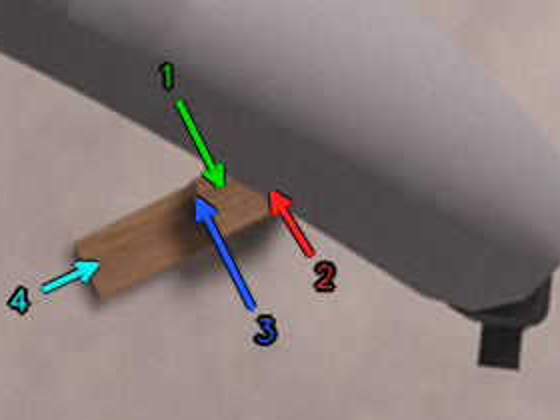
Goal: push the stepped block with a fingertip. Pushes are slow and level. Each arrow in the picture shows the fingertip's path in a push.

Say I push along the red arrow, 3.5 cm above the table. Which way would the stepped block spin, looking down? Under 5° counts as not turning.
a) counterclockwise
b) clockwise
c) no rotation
a
